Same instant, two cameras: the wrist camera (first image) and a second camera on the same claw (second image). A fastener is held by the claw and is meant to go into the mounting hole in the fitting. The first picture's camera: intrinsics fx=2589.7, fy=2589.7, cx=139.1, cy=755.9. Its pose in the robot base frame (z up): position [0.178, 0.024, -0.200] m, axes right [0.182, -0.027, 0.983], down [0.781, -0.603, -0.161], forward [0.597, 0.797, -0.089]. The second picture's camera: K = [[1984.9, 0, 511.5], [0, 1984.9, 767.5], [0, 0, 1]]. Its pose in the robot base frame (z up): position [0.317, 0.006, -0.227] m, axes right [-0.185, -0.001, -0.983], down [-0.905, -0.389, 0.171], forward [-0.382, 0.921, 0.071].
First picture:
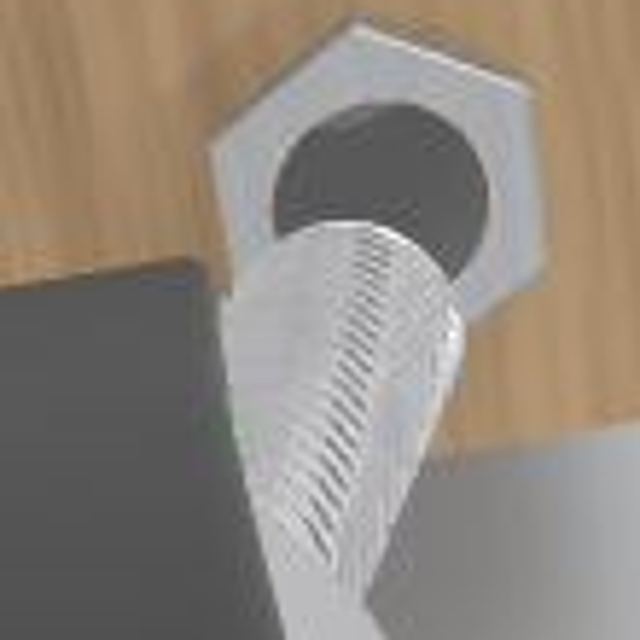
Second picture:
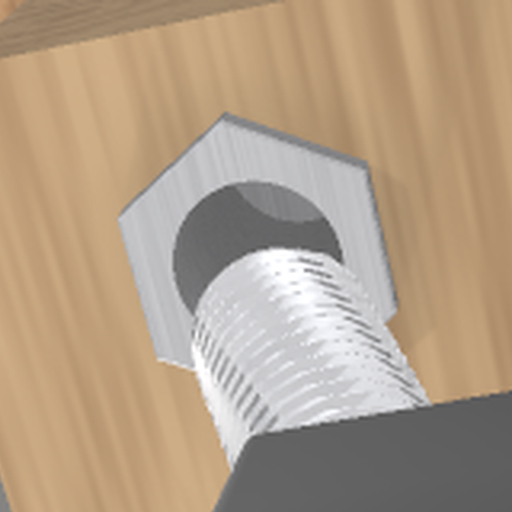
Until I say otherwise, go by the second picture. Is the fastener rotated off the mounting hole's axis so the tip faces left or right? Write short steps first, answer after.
Tip at x=281, y=334
20 mm back along its center line: x=316, y=409
If it were straight, that would be at x=266, y=398
The difference has a component of 51.8 px right
At about 10.44 px/mm, that's 51.8 / 10.44 = 5.0 mm
Its back end leans asin(5.0 / 20) = 14° that way, so its tip points left
=> Left
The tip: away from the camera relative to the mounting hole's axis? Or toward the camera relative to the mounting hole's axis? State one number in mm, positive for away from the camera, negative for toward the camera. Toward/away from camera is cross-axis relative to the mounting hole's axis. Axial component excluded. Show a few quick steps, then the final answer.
The second picture: tip at x=281, y=334, mounting hole at x=258, y=267
The first picture: tip at x=349, y=332, mounting hole at x=380, y=208
Let g be the gap along the axis, d the offset away from the second picture's camera, and s the offset to the right in the second picture
s ≈ 4.4 mm
In the second picture it looks 5.8 mm out along the axis: 0.29 g + 0.96 d - 0.03 s = 5.8
In the first picture it looks 9.1 mm out along the axis: 0.32 g - 0.77 d - 0.55 s = 9.1
Solving: g = 29.5 mm, d = -2.7 mm
=> -2.7
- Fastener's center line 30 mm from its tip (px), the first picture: x=281, y=450
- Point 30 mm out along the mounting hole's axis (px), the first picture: x=410, y=323
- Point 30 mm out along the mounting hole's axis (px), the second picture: x=234, y=347
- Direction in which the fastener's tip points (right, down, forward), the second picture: [-0.26, -0.54, 0.80]
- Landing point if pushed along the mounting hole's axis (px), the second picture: x=300, y=258
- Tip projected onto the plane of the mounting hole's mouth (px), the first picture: x=325, y=219
